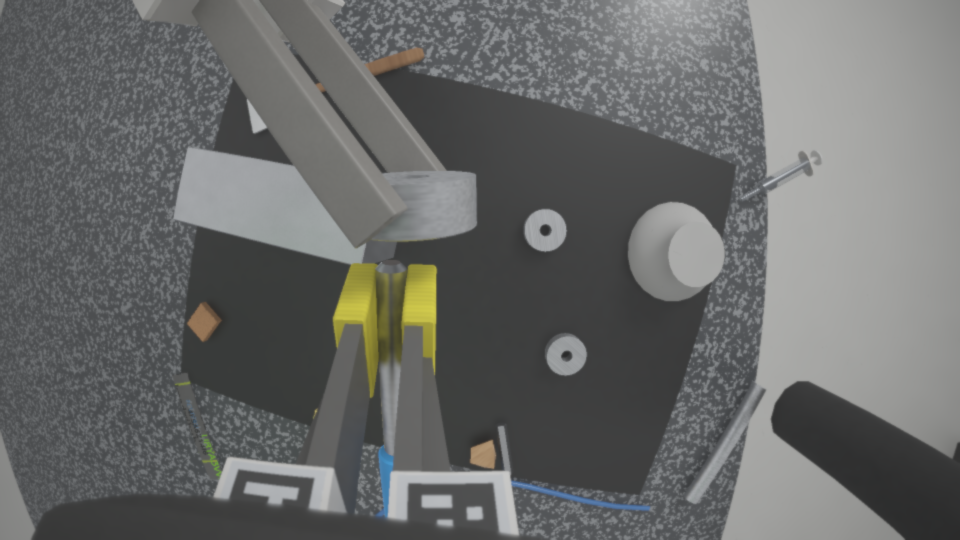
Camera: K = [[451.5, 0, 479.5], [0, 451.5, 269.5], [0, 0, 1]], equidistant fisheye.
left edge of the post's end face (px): (381, 262)
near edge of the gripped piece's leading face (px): (414, 241)
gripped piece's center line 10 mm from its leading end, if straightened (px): (413, 182)
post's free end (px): (391, 262)
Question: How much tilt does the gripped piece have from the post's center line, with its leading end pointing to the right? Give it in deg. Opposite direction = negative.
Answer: 4
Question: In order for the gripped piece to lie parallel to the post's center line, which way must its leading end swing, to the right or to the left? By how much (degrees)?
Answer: 4° left
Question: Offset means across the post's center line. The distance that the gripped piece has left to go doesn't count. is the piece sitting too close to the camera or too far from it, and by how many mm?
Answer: too close to the camera, 1.8 mm
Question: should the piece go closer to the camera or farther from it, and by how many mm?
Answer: farther from the camera, 1.8 mm
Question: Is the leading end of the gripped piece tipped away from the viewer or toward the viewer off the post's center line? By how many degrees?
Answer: 1° toward
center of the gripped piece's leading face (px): (412, 226)
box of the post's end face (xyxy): [381, 259, 400, 265]
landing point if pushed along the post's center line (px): (412, 264)
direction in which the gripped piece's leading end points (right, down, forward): [0.01, 0.95, 0.30]
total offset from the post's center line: 5.2 mm
